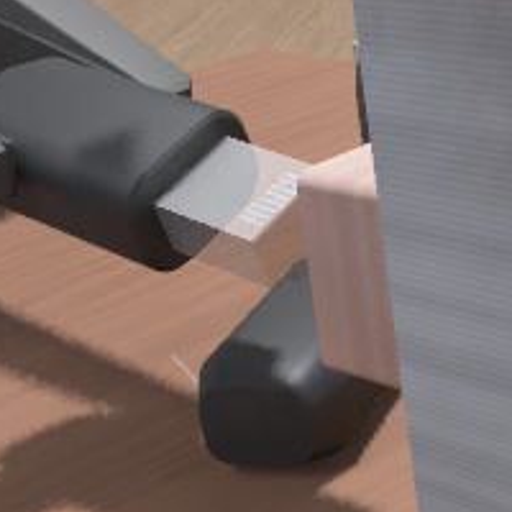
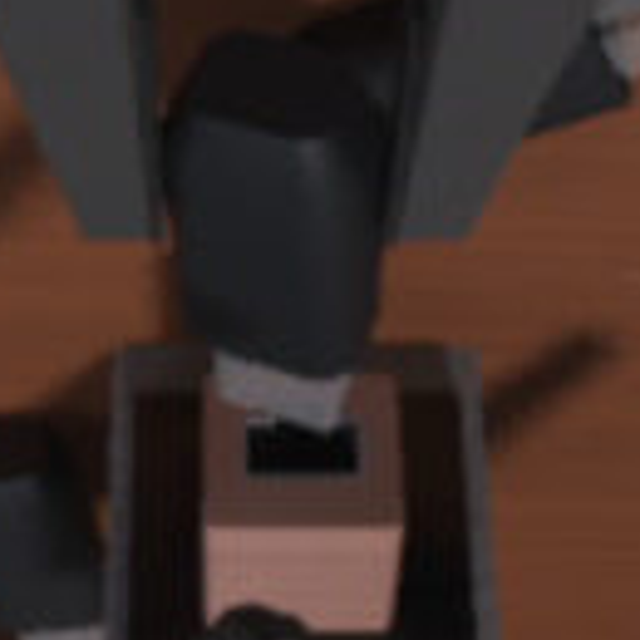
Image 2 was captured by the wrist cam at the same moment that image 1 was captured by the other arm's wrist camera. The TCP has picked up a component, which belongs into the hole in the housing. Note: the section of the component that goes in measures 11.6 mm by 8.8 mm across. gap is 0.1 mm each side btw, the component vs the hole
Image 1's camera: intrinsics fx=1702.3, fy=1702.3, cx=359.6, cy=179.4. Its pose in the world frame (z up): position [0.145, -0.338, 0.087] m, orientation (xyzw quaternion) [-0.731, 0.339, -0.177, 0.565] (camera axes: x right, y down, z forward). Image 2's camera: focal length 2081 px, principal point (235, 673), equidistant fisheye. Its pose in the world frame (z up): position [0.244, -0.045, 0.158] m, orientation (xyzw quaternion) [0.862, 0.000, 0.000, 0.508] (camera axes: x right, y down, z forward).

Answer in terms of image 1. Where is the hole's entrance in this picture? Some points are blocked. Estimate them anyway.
(386, 239)

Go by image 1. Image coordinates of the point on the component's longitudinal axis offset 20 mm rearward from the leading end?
(167, 181)

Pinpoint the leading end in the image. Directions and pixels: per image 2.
(285, 389)

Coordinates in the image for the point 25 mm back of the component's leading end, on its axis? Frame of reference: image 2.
(278, 254)

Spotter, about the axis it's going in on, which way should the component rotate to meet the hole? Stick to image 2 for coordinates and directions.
Counterclockwise

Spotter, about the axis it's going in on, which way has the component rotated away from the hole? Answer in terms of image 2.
Clockwise

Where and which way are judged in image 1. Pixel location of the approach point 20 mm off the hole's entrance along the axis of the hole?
(252, 210)

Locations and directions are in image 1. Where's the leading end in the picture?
(299, 228)

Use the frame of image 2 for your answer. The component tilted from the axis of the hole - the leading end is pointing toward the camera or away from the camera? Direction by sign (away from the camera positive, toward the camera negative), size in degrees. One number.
7.6

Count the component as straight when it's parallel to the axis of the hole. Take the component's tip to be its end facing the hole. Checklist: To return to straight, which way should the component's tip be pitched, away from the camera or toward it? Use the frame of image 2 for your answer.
The tip should be pitched 7.6° toward the camera.

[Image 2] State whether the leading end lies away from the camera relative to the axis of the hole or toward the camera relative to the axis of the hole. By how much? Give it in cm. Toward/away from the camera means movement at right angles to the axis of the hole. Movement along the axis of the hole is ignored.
0.0 cm

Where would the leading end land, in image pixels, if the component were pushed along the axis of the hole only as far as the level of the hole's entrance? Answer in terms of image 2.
(283, 449)

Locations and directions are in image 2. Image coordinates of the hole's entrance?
(301, 448)

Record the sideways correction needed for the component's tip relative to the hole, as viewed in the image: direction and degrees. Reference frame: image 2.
Left, 2.3°

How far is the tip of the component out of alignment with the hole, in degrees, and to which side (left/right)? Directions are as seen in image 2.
2.3 degrees, right

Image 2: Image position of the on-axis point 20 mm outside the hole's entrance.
(307, 330)

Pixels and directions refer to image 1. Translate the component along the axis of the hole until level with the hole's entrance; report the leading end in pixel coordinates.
(372, 245)

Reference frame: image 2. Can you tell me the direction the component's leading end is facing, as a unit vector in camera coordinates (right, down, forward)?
[0.05, 0.37, 0.93]

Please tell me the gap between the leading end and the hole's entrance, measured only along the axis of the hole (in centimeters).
1.1

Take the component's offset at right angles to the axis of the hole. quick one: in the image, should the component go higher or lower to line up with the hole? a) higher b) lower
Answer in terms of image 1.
a

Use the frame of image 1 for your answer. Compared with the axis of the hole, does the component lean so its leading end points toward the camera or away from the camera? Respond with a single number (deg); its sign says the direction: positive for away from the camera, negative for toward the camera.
5.9

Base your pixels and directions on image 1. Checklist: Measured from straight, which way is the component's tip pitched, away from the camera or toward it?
The tip is pitched 5.9° away from the camera.
